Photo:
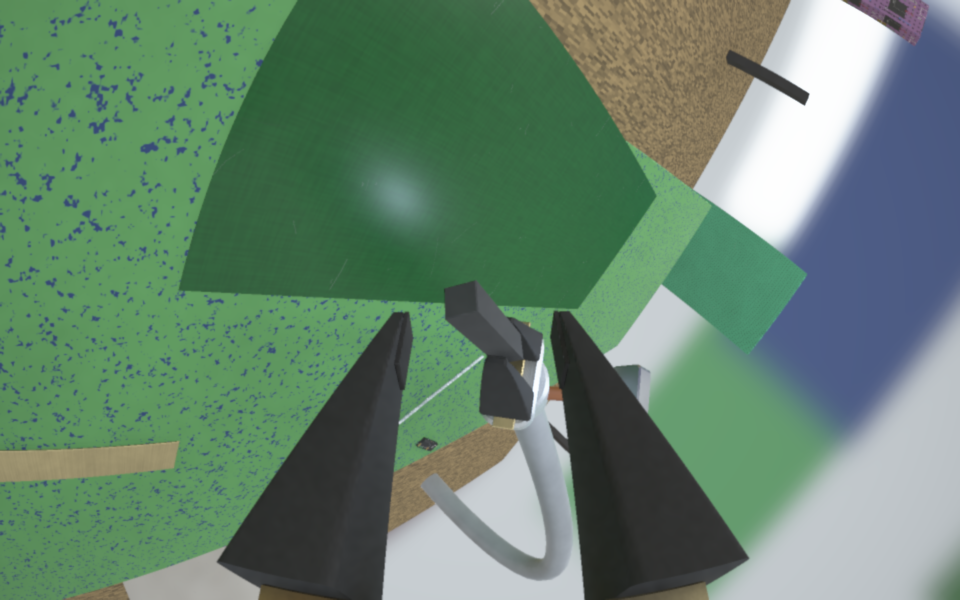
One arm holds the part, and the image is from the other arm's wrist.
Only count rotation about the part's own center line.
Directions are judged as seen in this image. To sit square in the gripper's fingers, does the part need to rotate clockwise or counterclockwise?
Clockwise
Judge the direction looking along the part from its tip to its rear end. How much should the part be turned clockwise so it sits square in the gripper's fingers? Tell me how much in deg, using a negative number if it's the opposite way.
16
